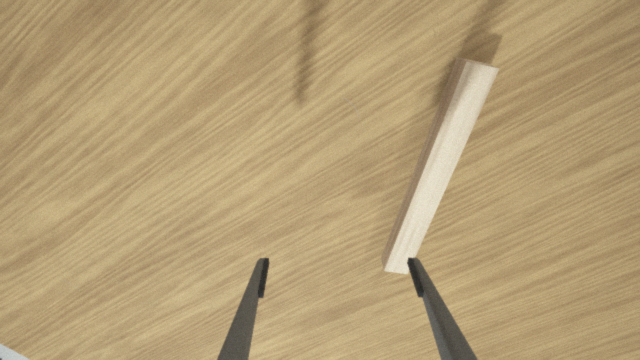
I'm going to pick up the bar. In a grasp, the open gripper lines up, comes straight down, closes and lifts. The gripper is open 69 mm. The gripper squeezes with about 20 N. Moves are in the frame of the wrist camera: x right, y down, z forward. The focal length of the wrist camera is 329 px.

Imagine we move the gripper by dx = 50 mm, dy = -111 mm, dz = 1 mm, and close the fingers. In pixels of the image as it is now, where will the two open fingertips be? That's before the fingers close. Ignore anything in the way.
(369, 38) and (506, 38)

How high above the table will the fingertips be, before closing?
4 mm

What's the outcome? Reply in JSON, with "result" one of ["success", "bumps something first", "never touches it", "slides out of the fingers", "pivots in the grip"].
{"result": "never touches it"}
